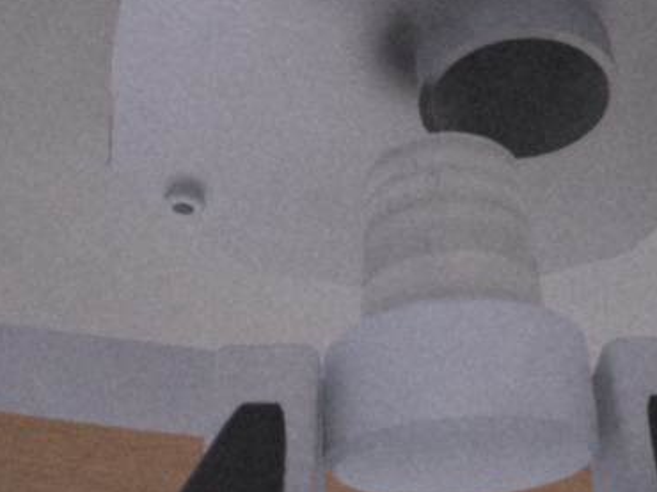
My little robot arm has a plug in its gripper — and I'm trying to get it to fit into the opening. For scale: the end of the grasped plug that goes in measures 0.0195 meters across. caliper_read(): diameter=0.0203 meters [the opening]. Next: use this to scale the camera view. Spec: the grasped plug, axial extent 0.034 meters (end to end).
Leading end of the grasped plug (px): [442, 182]
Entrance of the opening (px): [521, 103]
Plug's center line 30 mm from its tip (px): [460, 428]
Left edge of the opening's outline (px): [431, 112]
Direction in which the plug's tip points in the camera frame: [-0.02, -0.89, 0.45]
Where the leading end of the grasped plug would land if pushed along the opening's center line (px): [440, 154]
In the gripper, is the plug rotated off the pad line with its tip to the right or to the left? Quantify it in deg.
Left, 1°
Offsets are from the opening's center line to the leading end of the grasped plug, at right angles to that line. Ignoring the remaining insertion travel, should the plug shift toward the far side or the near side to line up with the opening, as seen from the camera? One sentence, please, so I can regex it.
It should shift toward the near side.
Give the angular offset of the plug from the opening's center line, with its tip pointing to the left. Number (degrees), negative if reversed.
+1
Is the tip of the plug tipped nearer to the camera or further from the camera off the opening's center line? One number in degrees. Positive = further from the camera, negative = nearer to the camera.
0
